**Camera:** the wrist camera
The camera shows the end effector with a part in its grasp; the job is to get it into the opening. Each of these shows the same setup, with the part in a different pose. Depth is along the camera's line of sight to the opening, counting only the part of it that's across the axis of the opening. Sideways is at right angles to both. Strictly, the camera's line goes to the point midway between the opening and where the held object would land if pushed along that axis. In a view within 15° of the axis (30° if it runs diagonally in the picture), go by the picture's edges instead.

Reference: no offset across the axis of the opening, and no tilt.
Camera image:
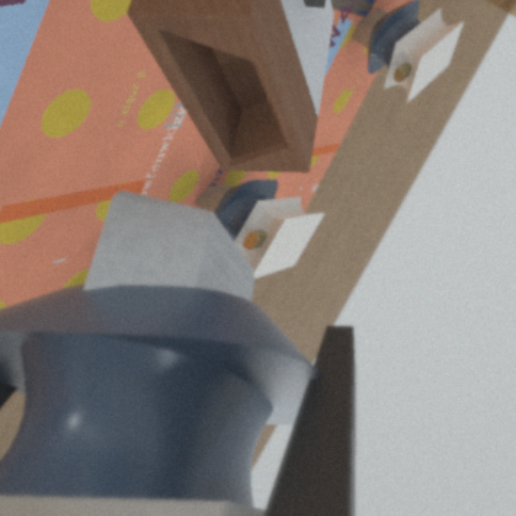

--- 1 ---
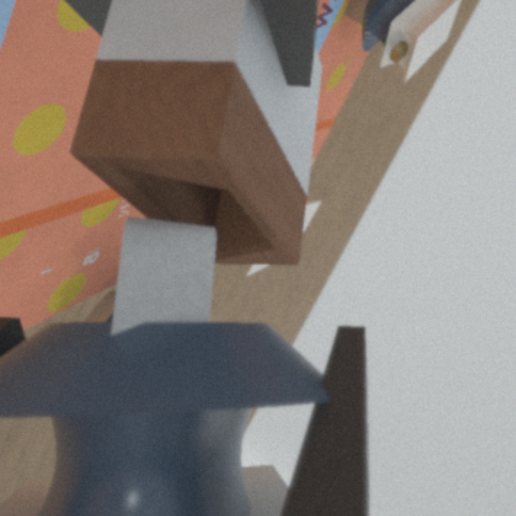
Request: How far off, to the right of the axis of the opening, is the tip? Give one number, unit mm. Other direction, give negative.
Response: -4
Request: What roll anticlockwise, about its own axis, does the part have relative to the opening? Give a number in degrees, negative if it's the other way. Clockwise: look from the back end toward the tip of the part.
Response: -21
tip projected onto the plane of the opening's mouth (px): (178, 221)

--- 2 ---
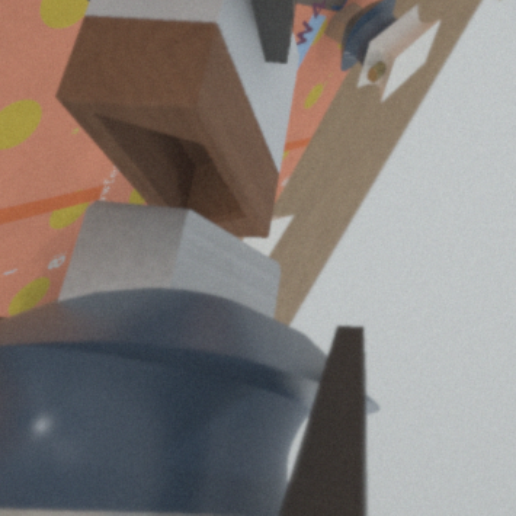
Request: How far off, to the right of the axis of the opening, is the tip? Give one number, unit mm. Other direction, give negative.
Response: +6
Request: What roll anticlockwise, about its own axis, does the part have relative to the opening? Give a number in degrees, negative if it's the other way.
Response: +22
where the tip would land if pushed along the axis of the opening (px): (220, 189)

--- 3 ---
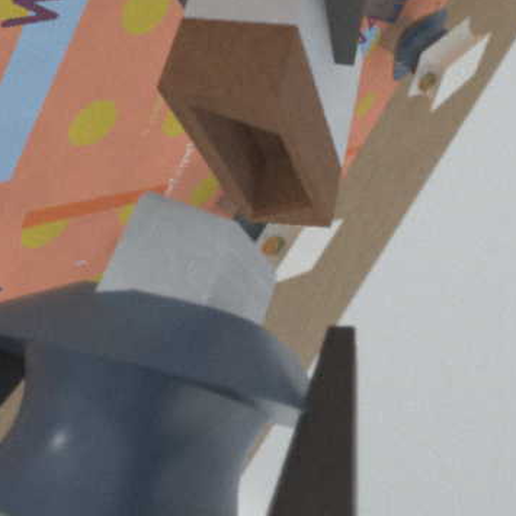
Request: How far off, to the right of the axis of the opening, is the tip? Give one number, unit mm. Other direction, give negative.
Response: -2
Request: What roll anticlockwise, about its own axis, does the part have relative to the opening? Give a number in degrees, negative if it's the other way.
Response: 0
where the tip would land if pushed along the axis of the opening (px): (250, 154)

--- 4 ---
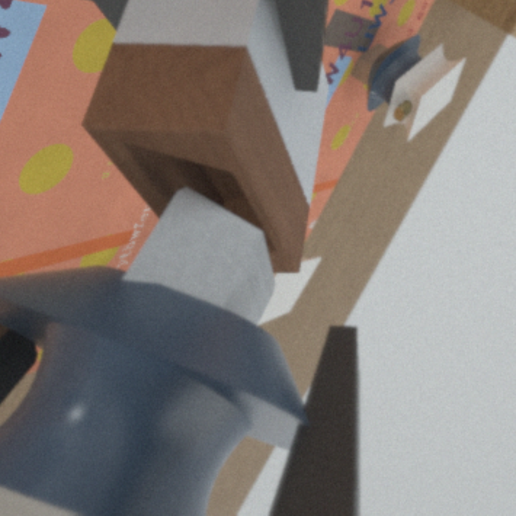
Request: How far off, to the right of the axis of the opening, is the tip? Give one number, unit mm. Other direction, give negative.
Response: +5
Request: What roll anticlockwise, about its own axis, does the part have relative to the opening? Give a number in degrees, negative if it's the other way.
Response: -9
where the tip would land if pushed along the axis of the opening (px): (242, 229)

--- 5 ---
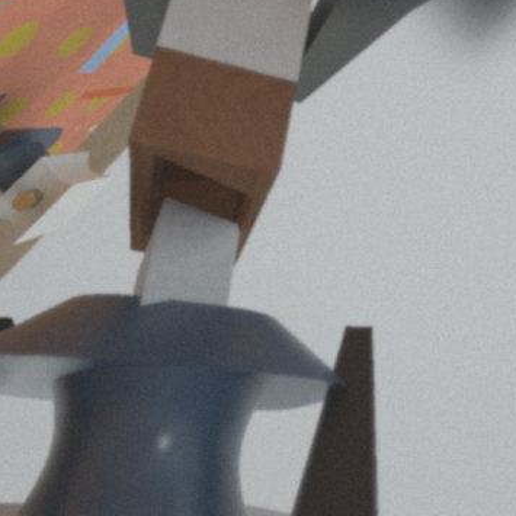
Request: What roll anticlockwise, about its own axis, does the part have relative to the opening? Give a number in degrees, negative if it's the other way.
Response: -4
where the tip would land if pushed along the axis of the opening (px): (192, 225)

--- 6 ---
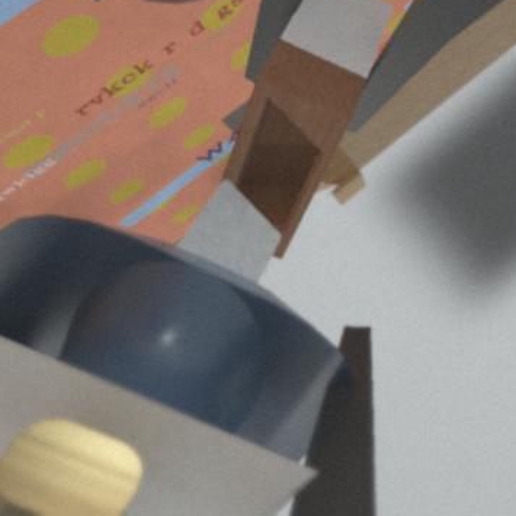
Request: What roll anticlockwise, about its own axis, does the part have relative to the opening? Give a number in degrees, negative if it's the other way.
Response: -1
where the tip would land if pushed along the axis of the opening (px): (281, 151)

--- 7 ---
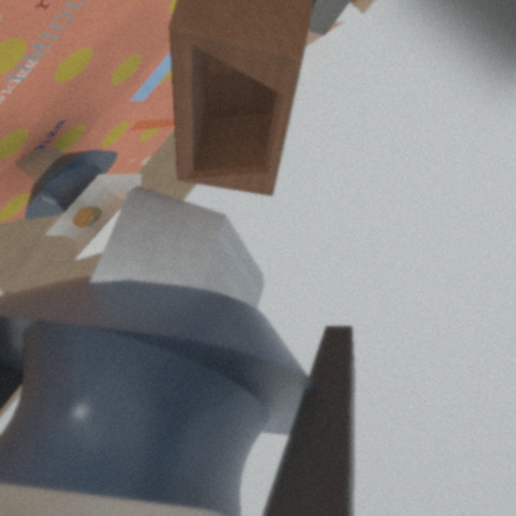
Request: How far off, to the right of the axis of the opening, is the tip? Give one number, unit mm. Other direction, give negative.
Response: +1
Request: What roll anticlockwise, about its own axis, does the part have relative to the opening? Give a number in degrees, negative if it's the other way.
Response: +18
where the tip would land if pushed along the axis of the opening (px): (237, 141)
